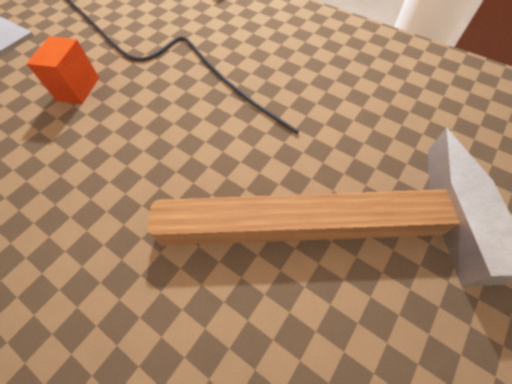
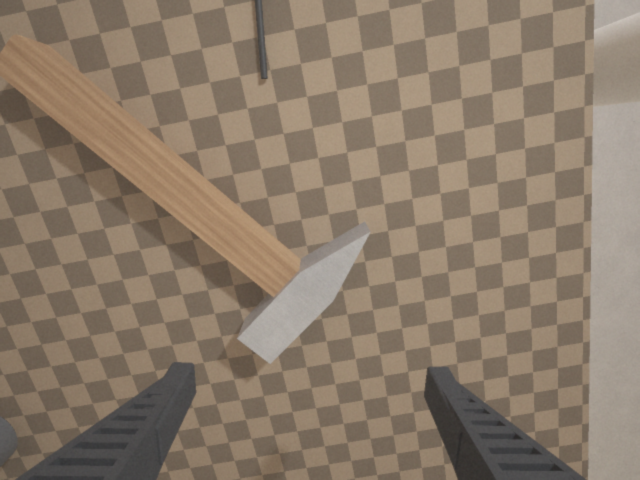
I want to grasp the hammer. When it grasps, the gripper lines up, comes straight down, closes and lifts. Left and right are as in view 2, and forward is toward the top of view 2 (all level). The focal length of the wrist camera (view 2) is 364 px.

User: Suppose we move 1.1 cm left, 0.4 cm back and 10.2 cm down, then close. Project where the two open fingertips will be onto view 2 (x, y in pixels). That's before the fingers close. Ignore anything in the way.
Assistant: (226, 291) and (367, 294)

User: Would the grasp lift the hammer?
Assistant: Yes.

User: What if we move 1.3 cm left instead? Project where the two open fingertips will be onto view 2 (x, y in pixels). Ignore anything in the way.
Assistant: (165, 378) and (394, 382)

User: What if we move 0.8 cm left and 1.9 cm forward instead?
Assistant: (172, 338) and (409, 342)

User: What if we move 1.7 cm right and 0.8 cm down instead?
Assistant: (238, 366) and (457, 370)
